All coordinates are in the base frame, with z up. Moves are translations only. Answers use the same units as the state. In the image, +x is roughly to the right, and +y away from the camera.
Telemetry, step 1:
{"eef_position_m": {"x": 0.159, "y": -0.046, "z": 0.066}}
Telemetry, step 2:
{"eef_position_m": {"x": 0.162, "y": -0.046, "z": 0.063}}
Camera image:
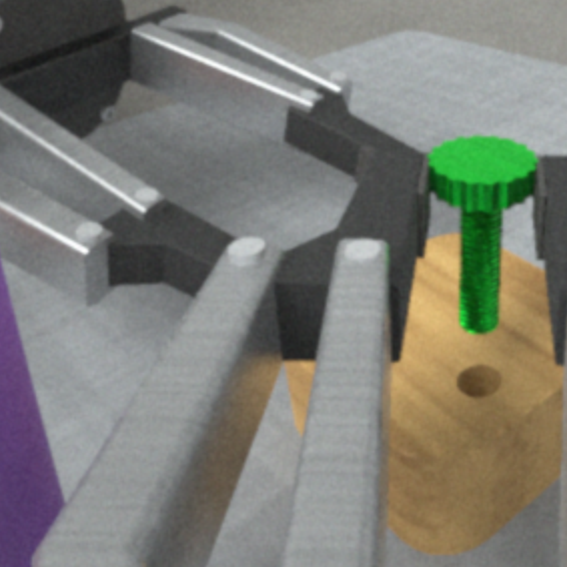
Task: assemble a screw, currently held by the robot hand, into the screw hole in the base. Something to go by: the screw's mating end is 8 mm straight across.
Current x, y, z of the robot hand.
{"x": 0.162, "y": -0.046, "z": 0.063}
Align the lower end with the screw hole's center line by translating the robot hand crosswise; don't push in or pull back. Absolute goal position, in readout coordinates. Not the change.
{"x": 0.162, "y": -0.050, "z": 0.063}
